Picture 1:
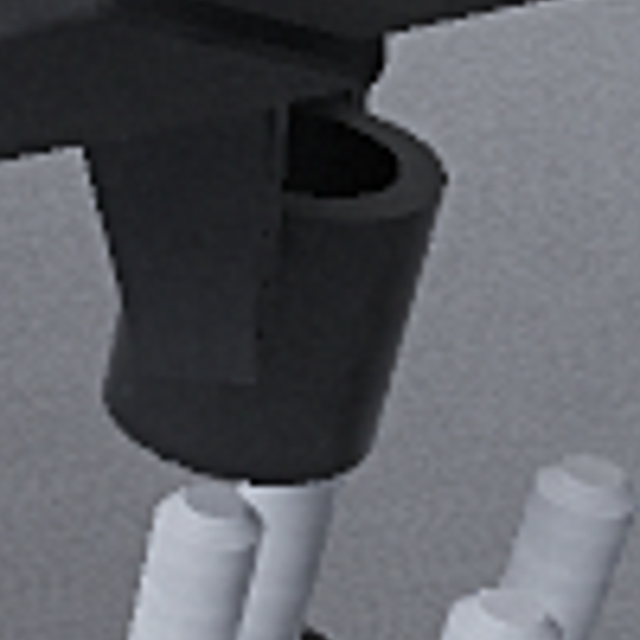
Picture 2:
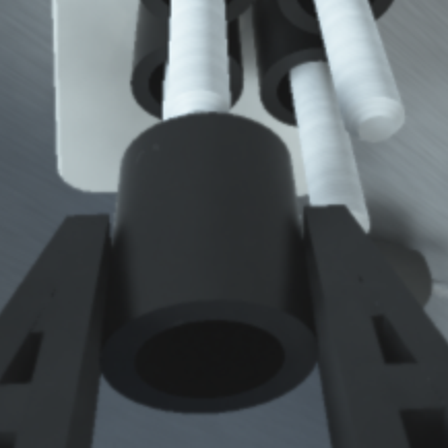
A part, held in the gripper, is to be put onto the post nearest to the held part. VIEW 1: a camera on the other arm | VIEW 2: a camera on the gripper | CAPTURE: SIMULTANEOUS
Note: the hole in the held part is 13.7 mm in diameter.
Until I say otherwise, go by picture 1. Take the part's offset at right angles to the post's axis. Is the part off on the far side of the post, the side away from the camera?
Yes
